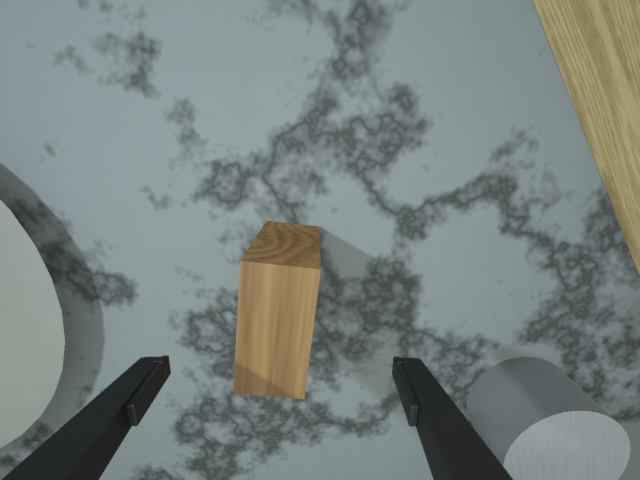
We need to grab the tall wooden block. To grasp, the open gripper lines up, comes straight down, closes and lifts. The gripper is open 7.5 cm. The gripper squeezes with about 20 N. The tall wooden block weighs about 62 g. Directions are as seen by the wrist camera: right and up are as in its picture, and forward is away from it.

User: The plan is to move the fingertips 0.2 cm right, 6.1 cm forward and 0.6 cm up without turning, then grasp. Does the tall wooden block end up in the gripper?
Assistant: Yes.
